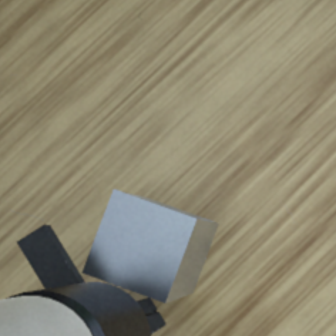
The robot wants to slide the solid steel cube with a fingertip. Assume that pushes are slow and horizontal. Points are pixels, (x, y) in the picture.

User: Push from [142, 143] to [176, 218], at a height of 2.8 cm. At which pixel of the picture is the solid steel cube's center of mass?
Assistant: [157, 245]

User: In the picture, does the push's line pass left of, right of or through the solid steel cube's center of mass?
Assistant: Right of it

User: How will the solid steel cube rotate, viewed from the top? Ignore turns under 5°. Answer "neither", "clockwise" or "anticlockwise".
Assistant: clockwise
